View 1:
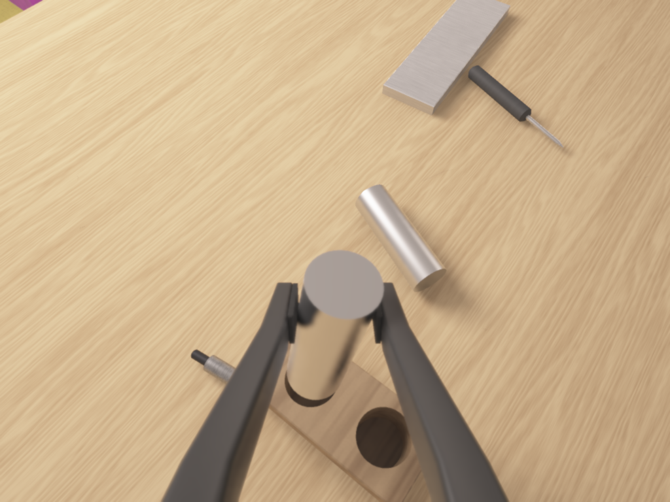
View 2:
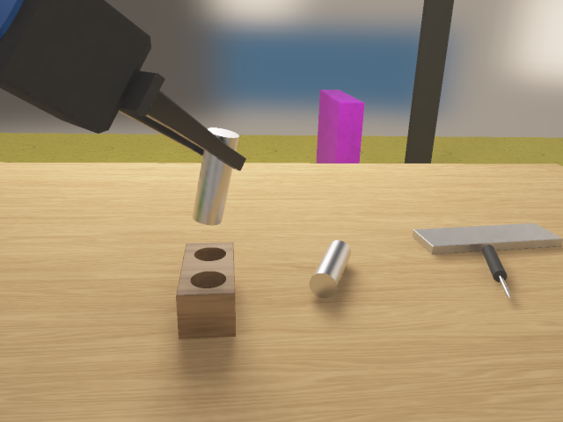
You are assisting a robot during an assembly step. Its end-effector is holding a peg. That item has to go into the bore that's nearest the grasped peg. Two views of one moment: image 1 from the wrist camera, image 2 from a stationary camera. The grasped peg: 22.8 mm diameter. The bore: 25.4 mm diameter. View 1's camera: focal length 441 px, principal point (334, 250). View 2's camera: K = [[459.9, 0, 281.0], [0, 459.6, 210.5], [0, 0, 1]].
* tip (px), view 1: (315, 371)
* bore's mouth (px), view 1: (311, 379)
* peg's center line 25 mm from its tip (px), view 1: (323, 345)
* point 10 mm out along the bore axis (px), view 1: (310, 374)
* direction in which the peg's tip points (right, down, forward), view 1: [-0.16, 0.58, 0.80]
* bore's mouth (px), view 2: (210, 254)
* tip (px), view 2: (207, 218)
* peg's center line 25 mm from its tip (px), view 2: (212, 188)
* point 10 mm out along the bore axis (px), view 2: (209, 242)
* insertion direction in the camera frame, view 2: [-0.02, 0.94, 0.35]
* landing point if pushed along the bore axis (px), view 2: (208, 256)
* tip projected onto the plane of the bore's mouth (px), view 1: (317, 387)
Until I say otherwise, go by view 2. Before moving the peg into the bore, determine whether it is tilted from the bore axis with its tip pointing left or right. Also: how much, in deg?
11 degrees left
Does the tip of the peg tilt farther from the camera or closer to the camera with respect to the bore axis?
farther
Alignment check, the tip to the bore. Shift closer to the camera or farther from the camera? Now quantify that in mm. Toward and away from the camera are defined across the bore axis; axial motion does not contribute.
4.7 mm farther
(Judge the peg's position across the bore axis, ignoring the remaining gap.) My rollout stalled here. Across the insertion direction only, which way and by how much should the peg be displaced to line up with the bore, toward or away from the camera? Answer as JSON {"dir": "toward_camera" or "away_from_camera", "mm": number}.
{"dir": "away_from_camera", "mm": 4.7}
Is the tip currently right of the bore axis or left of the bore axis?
left
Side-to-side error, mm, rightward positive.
-1.5 mm
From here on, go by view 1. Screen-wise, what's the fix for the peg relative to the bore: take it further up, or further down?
Take it further up on the screen.
